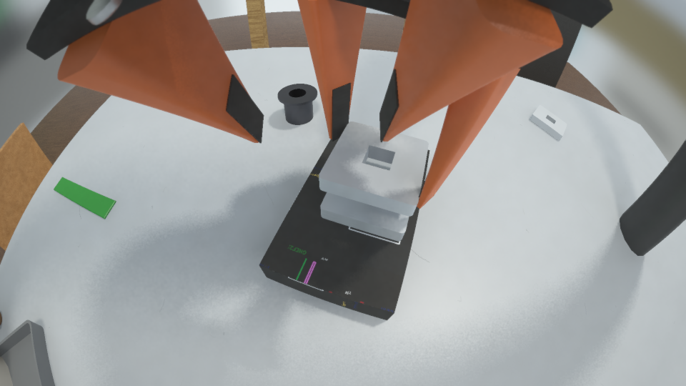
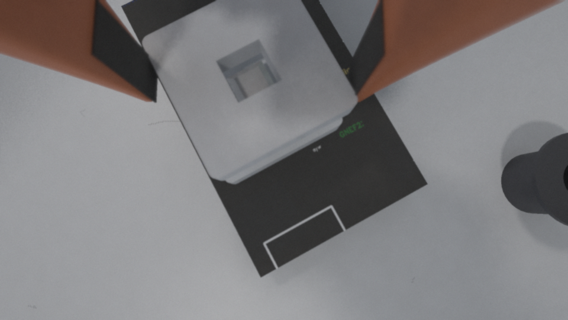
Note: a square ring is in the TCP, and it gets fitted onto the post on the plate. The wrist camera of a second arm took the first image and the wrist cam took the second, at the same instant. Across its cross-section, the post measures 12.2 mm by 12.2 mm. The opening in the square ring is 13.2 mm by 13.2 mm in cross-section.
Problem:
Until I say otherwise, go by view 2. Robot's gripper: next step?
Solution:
It's lined up and straight, so guide it straight on.
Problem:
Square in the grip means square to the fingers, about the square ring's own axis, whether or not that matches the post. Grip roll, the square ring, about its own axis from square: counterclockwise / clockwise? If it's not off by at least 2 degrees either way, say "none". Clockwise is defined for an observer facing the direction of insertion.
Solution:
counterclockwise
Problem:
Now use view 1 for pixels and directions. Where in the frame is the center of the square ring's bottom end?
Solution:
(376, 169)
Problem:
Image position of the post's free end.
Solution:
(376, 172)
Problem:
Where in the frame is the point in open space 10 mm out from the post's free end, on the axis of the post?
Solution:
(378, 158)
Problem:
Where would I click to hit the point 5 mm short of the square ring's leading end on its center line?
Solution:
(378, 162)
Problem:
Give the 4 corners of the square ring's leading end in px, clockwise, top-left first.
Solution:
(348, 132), (425, 153), (412, 217), (318, 189)
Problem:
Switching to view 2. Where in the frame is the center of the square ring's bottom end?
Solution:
(251, 81)
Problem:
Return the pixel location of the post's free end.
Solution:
(252, 83)
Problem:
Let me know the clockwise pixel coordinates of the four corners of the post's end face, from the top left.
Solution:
(234, 78), (258, 66), (270, 89), (246, 101)
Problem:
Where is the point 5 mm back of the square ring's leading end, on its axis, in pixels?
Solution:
(250, 75)
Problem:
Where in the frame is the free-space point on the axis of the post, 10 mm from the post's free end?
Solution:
(248, 71)
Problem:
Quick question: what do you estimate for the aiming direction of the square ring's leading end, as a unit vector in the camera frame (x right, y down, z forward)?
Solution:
[0.00, 0.12, 0.99]
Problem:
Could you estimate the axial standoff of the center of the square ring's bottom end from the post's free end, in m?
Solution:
0.002
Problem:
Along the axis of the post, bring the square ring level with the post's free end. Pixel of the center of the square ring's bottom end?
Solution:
(252, 84)
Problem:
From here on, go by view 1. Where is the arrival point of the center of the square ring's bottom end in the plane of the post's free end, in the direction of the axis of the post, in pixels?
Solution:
(376, 172)
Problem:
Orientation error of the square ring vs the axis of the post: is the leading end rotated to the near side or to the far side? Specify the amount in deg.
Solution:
0 degrees
